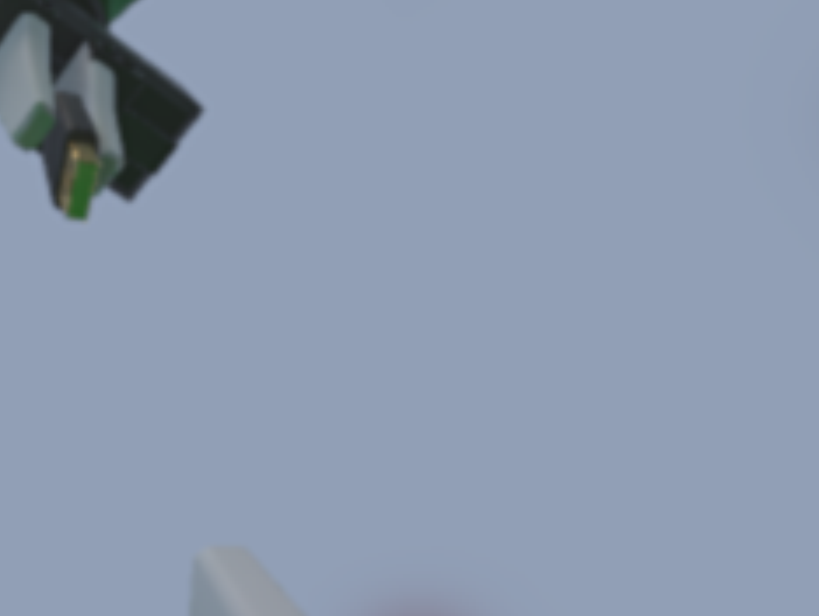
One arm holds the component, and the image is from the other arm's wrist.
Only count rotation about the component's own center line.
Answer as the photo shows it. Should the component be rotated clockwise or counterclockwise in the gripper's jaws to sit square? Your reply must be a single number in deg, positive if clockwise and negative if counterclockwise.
+27
